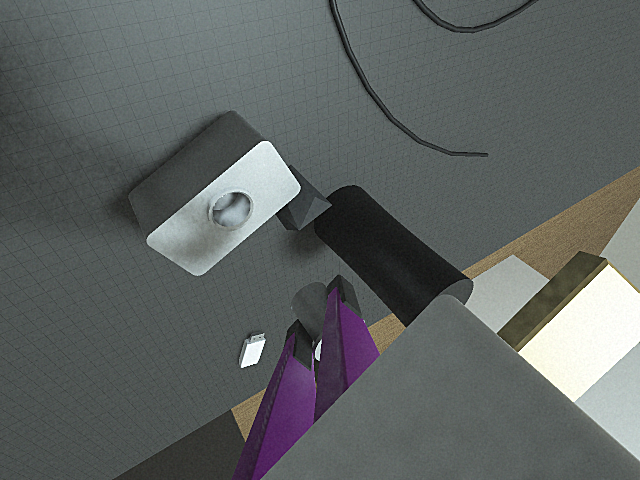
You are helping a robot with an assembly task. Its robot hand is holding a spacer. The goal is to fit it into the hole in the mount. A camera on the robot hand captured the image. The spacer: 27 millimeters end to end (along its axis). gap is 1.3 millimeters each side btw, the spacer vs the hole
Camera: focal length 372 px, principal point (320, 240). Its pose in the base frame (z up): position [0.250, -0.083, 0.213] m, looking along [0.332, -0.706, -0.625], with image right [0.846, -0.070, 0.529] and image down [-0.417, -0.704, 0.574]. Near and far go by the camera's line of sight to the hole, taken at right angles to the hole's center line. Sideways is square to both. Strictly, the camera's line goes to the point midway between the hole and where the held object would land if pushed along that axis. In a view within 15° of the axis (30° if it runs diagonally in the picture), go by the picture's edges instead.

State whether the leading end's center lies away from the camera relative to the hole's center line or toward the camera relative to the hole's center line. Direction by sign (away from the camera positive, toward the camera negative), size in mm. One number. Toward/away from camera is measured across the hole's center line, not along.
16

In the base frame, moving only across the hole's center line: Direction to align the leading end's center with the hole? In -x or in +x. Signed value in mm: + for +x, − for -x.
-9

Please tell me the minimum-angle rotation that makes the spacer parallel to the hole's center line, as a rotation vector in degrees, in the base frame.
[0, 0, 0]

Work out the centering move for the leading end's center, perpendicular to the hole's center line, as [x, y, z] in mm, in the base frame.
[-8.6, 13.9, 0.0]

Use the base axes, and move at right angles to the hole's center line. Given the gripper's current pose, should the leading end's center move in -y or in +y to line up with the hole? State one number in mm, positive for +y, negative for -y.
14

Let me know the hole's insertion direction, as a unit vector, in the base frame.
[0.00, 0.00, -1.00]
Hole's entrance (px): (233, 211)
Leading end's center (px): (308, 297)
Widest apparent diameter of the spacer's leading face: 41 px
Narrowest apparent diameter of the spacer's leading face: 22 px
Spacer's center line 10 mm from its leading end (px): (319, 312)
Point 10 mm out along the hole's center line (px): (240, 220)
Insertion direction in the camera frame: [-0.53, -0.57, 0.62]
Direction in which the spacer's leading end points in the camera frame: [-0.53, -0.57, 0.62]
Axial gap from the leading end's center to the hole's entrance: 66 mm
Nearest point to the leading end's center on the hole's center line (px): (289, 288)
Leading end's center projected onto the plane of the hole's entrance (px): (252, 223)
